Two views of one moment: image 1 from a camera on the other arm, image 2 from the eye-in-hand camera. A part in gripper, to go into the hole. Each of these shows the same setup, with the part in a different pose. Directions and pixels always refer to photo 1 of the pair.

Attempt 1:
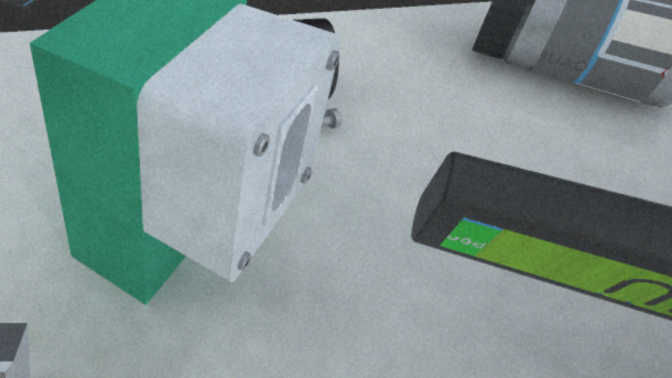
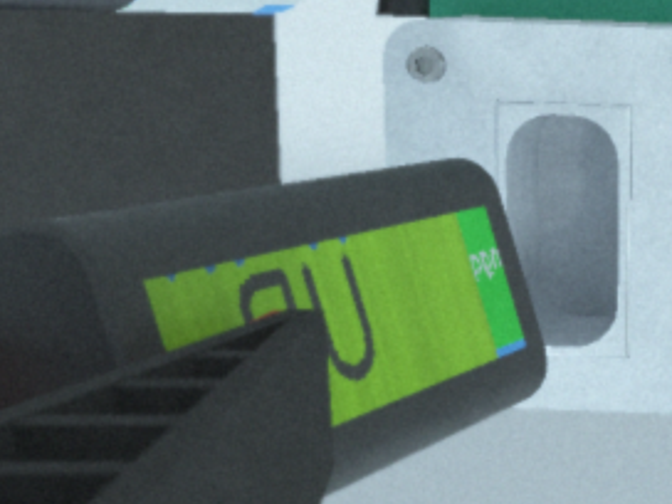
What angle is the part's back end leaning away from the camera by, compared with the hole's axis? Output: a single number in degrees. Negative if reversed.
10
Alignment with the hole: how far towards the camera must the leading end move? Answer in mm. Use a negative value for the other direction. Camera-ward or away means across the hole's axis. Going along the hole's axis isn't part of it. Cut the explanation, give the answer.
1.8
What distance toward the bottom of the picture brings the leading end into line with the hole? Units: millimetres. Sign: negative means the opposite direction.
4.2
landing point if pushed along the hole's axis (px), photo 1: (300, 143)

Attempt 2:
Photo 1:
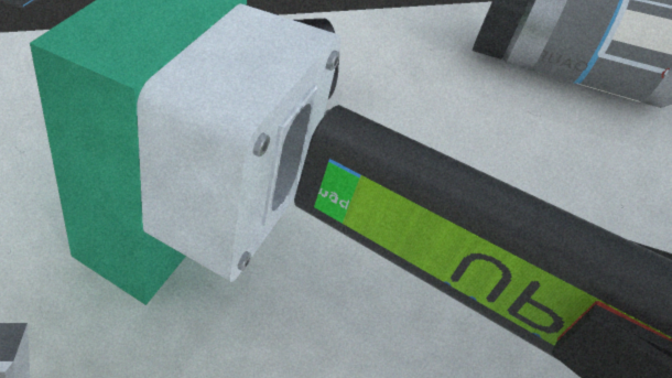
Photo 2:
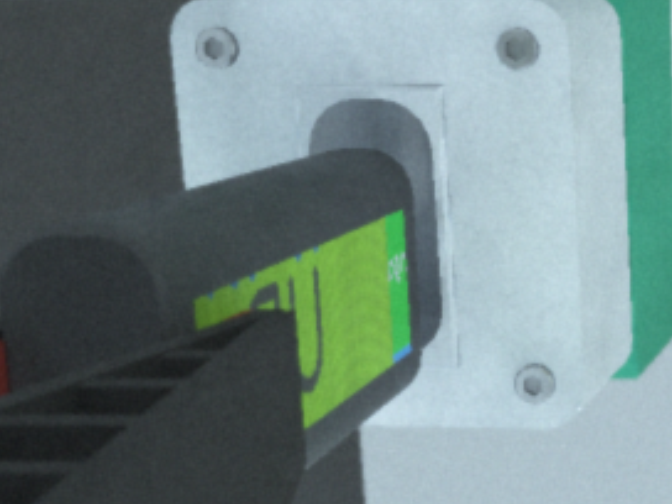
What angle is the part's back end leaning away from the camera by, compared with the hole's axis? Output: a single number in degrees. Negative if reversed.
-2
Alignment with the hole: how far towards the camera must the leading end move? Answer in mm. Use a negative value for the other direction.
-2.9
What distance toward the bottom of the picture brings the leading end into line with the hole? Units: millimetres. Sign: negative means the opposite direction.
2.7
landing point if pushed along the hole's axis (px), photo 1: (293, 147)

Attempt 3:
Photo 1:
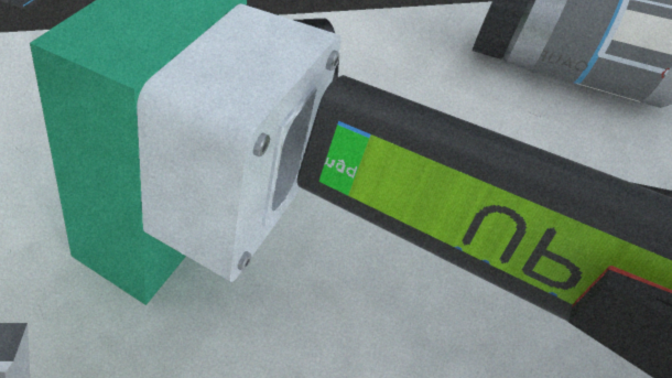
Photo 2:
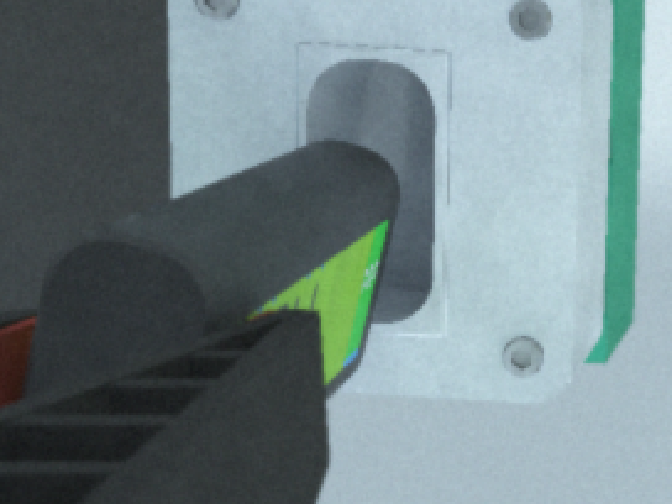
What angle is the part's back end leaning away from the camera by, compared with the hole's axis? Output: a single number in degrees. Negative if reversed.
-3
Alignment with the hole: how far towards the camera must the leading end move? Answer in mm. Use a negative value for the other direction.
-2.5
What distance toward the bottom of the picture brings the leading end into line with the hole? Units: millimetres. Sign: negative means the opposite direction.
8.1
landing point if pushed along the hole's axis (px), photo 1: (303, 125)

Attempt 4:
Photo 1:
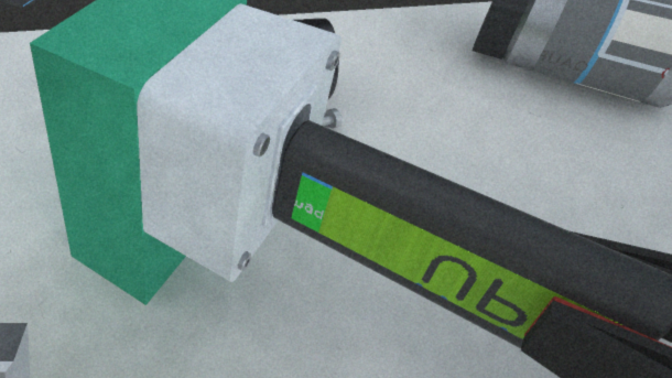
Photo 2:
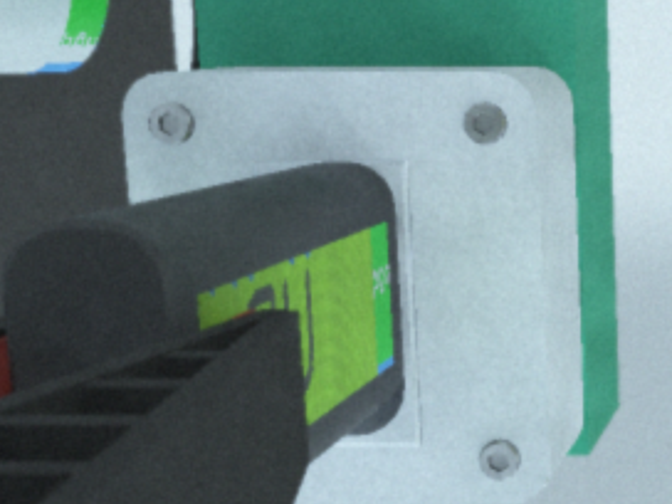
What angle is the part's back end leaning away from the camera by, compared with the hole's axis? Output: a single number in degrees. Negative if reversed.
0
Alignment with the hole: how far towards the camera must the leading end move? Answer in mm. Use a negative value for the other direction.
0.8
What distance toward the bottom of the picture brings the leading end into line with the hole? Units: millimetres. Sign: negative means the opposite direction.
-2.4
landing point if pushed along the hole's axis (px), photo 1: (287, 169)

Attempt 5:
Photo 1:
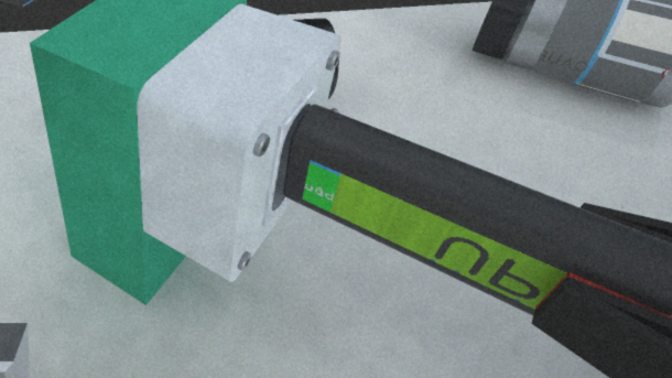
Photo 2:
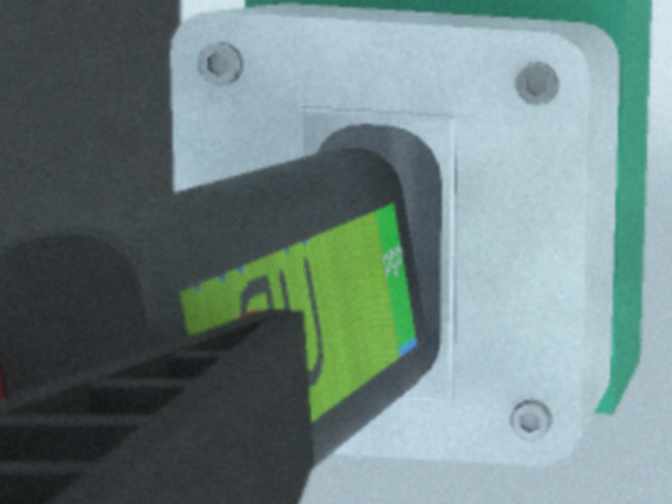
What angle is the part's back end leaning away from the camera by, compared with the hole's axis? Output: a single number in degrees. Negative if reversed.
2
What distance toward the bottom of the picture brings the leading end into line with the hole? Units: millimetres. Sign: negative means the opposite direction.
2.2
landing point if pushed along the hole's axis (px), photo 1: (294, 150)
